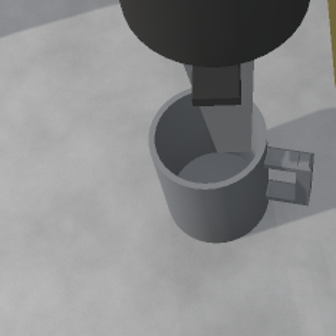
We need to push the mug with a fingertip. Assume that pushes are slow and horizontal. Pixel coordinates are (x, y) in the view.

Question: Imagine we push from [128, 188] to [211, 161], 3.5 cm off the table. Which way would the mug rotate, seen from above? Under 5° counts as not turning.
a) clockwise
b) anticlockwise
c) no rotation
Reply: a
